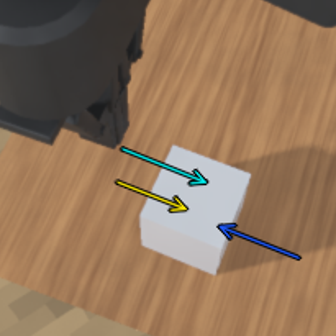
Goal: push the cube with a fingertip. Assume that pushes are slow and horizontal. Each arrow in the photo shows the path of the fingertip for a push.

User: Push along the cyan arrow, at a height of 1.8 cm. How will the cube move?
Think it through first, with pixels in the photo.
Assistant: The push goes from [122, 149] to [205, 182].
In the photo, it goes mostly right.
The center of mass is at [194, 211].
The push's line passes above the center of mass.
Pushing right, above the center of mass, turns it clockwise.
Answer: It slides, and turns clockwise by about 35° (seen from above).
